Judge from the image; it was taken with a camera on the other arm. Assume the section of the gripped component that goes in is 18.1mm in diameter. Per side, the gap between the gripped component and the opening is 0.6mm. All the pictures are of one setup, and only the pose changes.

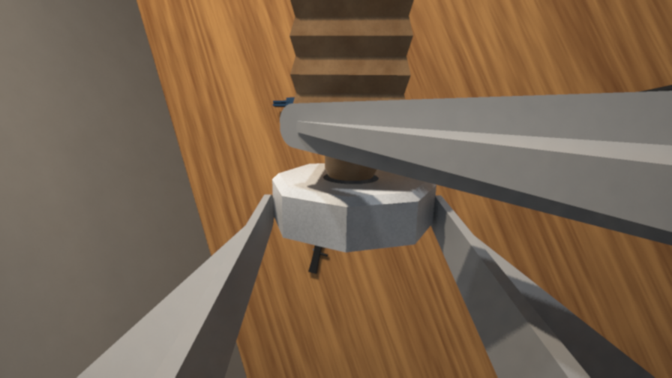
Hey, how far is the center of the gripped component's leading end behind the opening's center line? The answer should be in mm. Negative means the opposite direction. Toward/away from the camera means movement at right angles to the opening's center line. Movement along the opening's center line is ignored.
0.0
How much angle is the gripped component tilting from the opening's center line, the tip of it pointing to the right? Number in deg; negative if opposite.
0.0
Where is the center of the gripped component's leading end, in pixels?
(350, 175)
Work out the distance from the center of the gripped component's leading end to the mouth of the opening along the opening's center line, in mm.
0.6

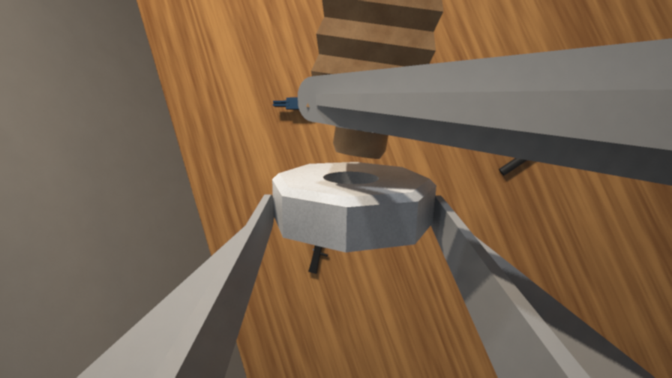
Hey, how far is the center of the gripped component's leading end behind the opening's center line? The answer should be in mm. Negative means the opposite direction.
-0.3
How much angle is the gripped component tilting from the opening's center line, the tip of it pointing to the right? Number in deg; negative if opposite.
-7.9
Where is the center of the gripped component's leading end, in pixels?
(357, 154)
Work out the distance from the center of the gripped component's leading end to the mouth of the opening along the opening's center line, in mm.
8.0

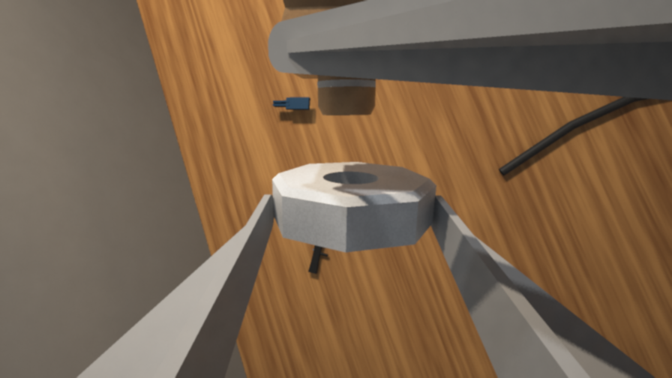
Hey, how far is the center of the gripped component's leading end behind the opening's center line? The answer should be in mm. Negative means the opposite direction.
-5.4
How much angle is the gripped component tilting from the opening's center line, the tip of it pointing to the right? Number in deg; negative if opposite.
1.3
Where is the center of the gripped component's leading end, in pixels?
(346, 114)
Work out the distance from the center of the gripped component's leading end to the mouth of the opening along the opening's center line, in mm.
21.6

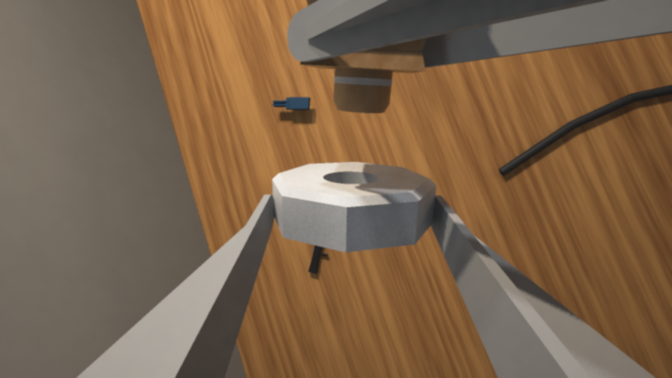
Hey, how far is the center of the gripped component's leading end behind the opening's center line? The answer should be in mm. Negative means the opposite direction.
-3.1
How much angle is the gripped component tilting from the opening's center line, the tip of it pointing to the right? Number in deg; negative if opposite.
-2.5
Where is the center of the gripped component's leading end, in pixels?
(360, 110)
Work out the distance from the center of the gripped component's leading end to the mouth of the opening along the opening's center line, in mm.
22.8

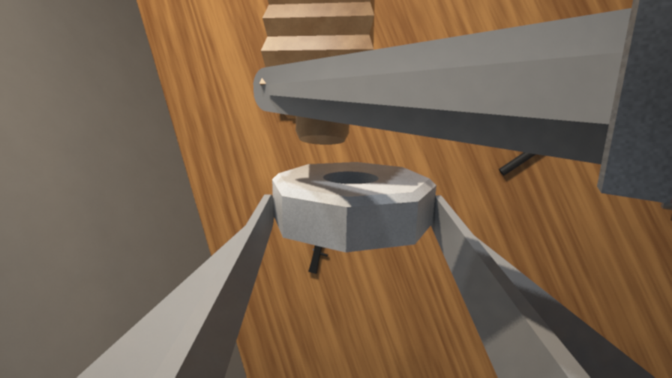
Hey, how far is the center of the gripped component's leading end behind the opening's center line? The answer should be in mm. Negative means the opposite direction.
-0.2
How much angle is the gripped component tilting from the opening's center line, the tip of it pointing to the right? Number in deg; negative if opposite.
-0.9
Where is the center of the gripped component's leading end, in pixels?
(322, 140)
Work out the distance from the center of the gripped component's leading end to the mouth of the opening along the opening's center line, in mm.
12.7

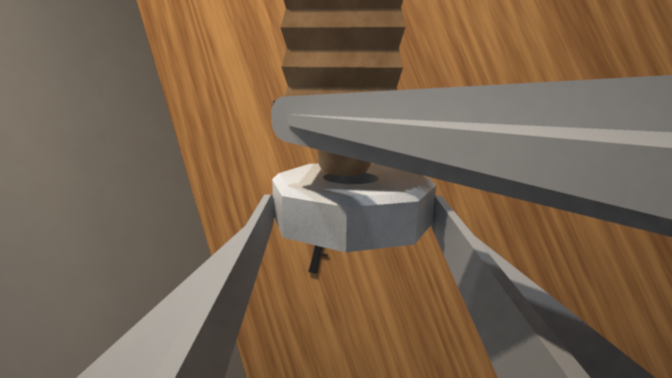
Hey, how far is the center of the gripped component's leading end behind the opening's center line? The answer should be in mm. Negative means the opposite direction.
-1.0
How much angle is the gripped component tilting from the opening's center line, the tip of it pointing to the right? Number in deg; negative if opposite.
0.0
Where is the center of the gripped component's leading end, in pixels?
(344, 170)
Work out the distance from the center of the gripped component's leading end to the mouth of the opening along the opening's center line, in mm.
2.5

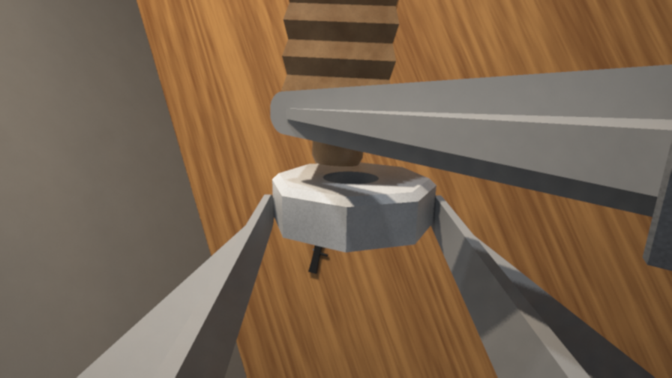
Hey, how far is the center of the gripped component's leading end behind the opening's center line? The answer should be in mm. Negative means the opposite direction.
4.3
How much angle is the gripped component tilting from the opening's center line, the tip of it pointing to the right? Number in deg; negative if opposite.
-2.6
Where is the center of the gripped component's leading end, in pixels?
(336, 163)
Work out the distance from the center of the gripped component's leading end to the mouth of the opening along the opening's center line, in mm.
4.0

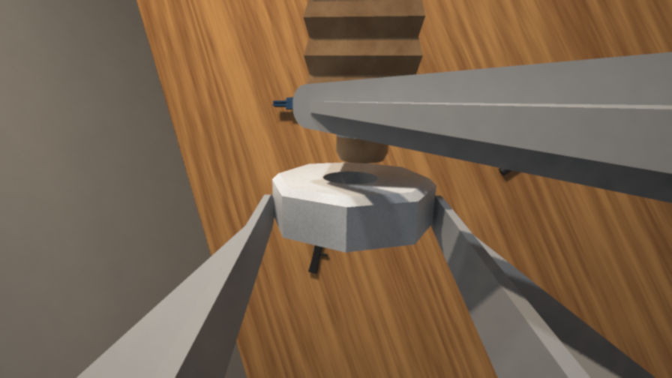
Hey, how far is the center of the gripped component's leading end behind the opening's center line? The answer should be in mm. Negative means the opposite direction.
3.2
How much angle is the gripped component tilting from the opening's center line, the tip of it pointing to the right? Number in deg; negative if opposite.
0.0
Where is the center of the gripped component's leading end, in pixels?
(361, 159)
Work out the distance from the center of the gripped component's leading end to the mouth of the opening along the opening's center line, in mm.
5.9
